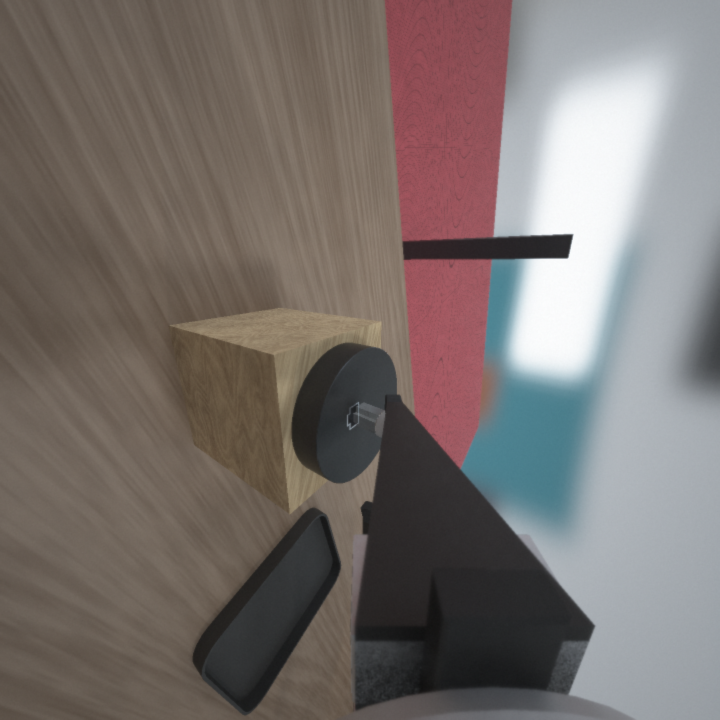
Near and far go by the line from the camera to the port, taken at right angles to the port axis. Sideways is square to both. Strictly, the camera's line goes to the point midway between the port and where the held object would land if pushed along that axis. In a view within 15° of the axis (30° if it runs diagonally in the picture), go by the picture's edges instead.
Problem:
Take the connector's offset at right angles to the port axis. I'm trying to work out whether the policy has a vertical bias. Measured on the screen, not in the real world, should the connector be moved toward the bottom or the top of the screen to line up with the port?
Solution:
Bottom
